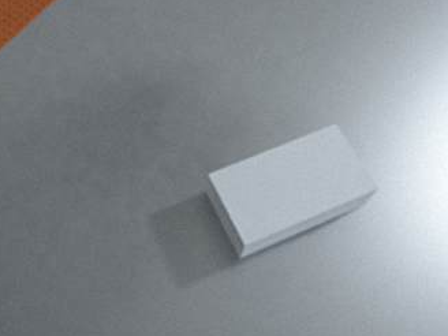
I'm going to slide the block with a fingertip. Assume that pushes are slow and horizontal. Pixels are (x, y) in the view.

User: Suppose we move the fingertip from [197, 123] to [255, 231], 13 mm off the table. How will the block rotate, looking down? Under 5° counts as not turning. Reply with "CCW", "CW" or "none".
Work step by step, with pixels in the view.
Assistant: In the view, it goes mostly down.
The center of mass is at [288, 189].
The push's line passes left of the center of mass.
Pushing down, left of the center of mass, turns it counterclockwise.
Answer: CCW
